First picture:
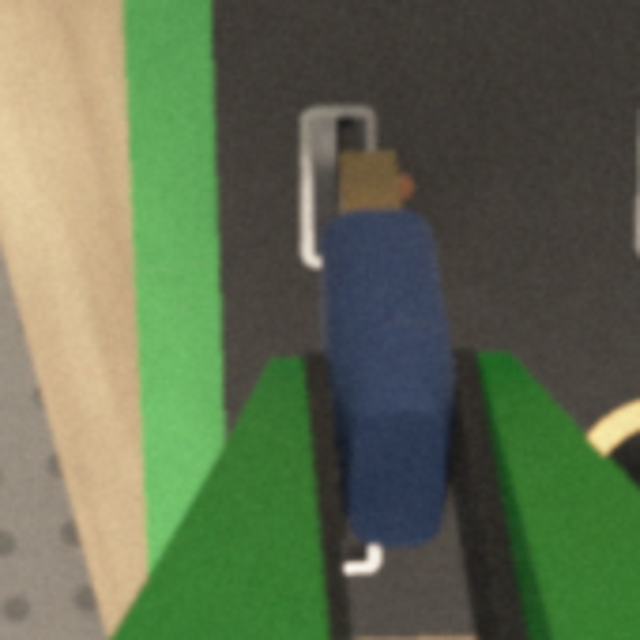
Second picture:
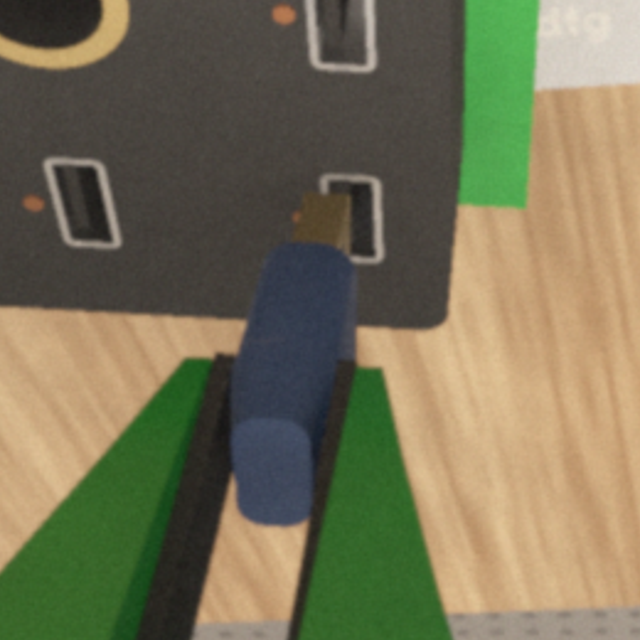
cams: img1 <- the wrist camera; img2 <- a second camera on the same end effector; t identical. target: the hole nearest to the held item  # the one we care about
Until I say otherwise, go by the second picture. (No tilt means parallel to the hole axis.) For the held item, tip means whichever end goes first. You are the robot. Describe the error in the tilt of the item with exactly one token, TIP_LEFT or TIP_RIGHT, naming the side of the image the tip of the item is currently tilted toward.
TIP_RIGHT

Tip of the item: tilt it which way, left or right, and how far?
2° to the left

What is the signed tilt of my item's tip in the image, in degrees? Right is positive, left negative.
2°

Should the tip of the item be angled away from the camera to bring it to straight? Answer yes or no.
no

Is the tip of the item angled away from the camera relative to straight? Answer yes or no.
yes

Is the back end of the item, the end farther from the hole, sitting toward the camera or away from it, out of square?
Toward the camera

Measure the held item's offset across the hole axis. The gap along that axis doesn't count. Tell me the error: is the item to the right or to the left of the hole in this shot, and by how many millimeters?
To the left, 2 millimeters

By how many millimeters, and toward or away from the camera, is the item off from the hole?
1 mm toward the camera.

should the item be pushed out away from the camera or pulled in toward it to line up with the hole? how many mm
pushed out away from the camera, 1 mm
